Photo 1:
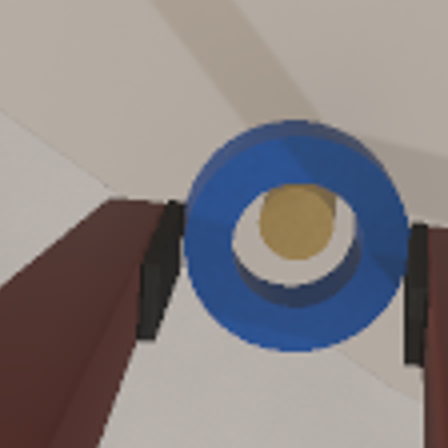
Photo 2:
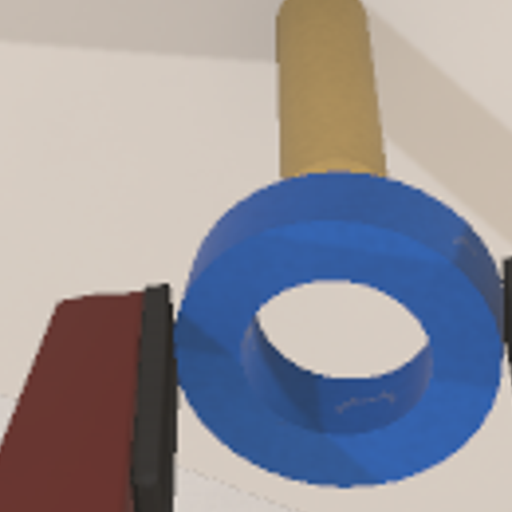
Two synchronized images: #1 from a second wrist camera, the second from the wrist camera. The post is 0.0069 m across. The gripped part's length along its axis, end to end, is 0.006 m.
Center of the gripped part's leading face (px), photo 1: (292, 225)
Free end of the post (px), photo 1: (296, 224)
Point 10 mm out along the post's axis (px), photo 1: (290, 256)
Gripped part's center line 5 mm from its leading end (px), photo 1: (296, 242)
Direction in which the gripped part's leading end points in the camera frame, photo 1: [-0.07, -0.24, 0.97]
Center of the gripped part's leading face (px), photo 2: (346, 305)
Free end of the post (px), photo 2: (336, 206)
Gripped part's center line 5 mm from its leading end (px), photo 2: (338, 352)
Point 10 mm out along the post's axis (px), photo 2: (343, 292)
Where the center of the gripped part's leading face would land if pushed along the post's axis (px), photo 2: (340, 235)
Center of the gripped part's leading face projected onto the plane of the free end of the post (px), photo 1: (296, 201)
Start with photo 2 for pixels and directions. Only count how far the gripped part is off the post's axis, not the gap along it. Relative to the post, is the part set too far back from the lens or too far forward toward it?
Too far back from the lens, 2 mm.
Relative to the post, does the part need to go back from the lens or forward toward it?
Forward toward the lens, 2 mm.
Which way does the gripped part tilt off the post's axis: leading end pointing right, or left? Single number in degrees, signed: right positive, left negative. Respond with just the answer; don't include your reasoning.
8
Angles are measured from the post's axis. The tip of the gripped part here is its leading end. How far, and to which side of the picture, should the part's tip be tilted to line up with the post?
8° to the left
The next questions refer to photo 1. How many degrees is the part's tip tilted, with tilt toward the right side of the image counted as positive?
-8°
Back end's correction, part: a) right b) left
b
